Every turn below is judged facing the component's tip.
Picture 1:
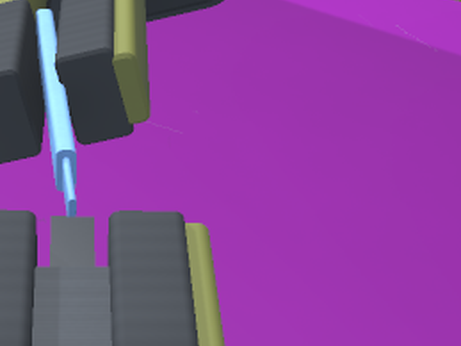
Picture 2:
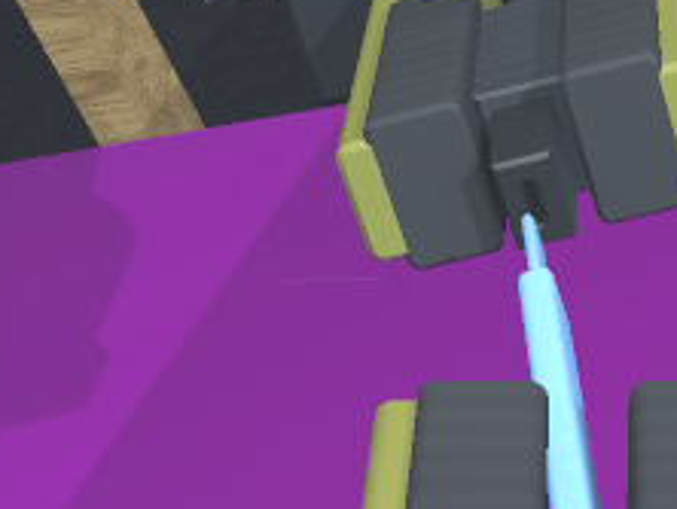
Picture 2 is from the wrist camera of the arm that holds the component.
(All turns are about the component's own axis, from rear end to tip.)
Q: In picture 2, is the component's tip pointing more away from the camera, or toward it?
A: Away
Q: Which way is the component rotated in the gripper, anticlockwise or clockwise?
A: Clockwise
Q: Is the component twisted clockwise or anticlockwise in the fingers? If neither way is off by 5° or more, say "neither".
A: Clockwise
